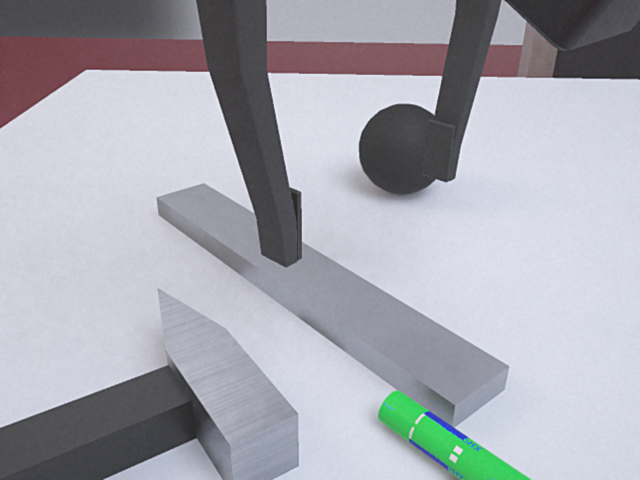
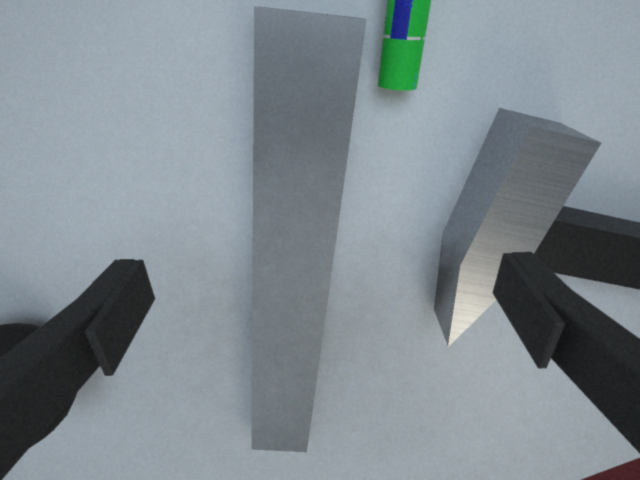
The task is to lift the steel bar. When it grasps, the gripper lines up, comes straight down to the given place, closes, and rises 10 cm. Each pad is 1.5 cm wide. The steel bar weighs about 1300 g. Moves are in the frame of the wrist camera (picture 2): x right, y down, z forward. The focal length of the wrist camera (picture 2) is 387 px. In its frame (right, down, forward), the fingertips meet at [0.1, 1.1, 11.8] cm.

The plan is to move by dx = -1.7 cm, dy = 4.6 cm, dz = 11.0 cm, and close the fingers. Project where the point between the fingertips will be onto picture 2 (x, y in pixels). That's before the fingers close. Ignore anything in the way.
[293, 335]

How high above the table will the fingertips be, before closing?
1.0 cm

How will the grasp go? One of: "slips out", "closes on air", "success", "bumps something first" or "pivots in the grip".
pivots in the grip

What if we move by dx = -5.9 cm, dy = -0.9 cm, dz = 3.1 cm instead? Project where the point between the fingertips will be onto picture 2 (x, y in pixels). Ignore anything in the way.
[170, 244]
